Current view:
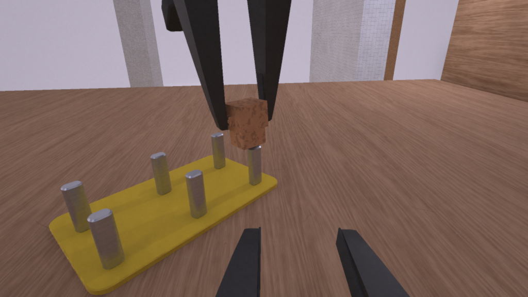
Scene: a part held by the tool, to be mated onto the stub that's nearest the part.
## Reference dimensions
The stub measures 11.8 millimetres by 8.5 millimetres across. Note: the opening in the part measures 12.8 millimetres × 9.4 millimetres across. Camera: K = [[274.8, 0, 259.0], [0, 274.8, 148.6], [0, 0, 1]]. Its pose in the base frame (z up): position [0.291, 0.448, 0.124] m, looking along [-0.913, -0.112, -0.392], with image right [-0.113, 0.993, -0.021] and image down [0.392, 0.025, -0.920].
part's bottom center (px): [248, 143]
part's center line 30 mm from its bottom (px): [245, 107]
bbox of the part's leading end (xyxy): [230, 137, 266, 150]
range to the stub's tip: 22.5 cm
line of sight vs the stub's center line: 68 degrees
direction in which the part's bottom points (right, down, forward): [0.07, 0.92, 0.38]
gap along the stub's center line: 3 mm
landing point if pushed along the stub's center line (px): [248, 146]
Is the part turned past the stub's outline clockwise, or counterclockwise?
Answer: clockwise
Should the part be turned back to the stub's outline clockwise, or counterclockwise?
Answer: counterclockwise
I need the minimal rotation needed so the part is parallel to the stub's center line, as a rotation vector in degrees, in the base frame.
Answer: [-3, 1, 0]
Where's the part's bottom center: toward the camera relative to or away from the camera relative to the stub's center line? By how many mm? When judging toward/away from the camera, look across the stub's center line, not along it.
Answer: 0 mm
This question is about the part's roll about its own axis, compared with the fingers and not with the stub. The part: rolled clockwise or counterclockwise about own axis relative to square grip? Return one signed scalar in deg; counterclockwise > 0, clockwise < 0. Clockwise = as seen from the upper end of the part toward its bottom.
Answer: 12
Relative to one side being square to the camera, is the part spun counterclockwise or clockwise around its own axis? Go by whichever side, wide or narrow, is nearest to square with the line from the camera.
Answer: counterclockwise
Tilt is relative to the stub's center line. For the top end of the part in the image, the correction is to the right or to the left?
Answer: right
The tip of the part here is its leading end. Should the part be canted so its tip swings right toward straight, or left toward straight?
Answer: Left
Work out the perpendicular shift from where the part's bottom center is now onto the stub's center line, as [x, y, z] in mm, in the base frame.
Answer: [-1.0, 4.5, 0.0]
